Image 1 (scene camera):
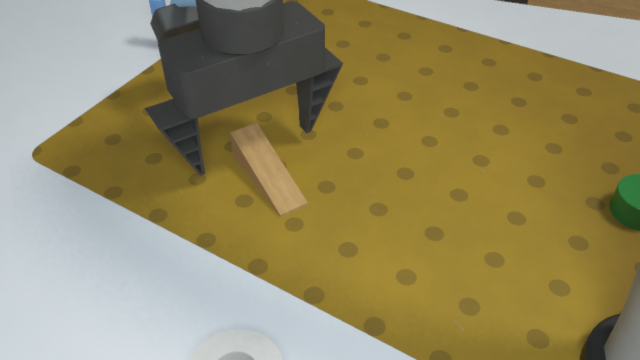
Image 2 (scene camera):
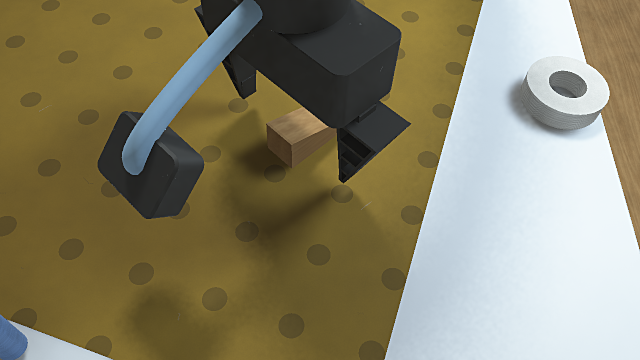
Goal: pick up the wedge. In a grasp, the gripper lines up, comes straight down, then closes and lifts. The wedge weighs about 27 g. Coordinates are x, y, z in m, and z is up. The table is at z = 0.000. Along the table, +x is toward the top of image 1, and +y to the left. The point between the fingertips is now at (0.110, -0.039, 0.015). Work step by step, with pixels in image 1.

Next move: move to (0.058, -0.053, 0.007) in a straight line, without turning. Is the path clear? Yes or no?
Path of the gripper's tip: (254, 149) to (266, 194)
Height above the table: 0.015 m to 0.007 m
Nothing is in the way.
Answer: Yes
